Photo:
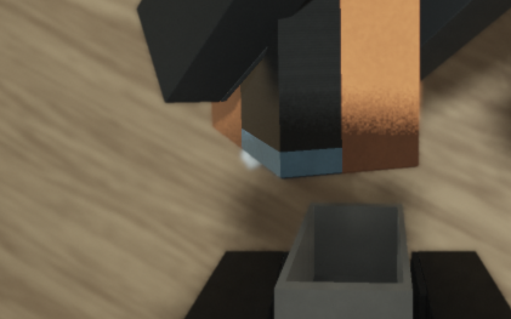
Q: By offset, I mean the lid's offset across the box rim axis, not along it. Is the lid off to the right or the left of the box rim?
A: It's off to the left.
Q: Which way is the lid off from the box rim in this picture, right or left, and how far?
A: Left, 7.0 mm
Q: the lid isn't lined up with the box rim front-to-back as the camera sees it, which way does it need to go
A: forward, toward the camera
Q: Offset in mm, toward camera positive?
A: -17.2 mm
